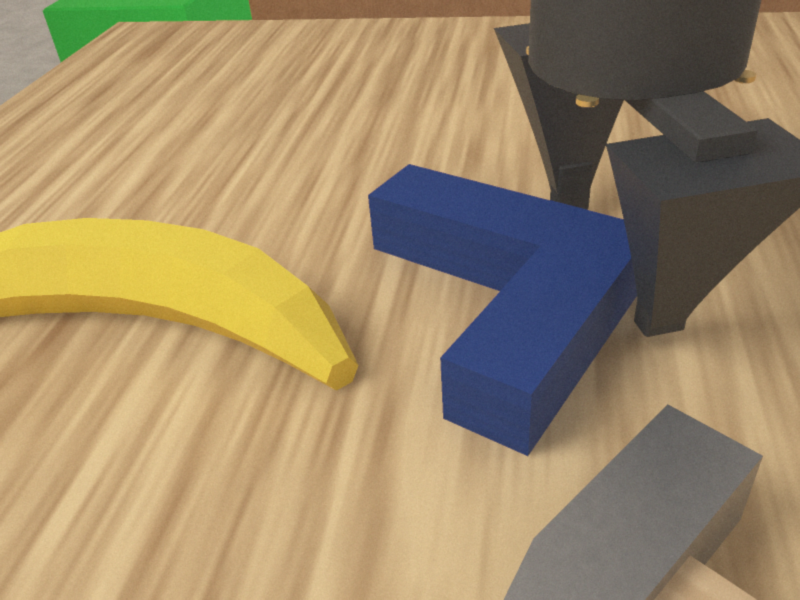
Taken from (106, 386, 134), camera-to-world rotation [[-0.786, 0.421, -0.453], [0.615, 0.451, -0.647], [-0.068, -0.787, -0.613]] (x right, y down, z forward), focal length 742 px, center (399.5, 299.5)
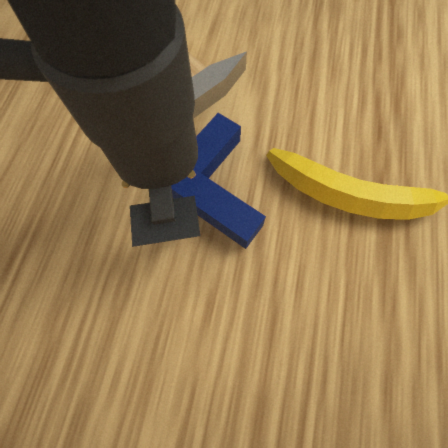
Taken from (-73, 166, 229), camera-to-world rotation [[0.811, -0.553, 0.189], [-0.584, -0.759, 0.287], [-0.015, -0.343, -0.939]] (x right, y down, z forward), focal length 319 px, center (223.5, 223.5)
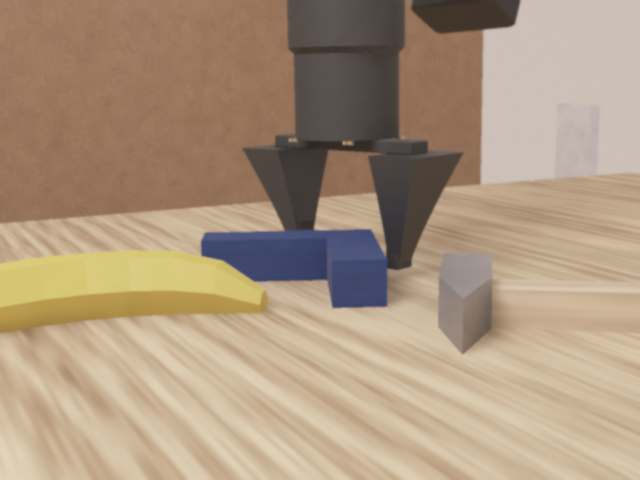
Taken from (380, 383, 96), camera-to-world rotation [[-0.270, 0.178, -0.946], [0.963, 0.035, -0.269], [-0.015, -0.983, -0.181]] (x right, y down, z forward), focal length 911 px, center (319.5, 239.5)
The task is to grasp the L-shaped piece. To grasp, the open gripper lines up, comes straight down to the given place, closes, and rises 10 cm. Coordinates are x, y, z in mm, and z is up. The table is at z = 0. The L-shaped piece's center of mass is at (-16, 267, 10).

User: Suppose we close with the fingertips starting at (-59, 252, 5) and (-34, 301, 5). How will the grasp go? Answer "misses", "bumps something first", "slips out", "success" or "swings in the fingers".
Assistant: slips out
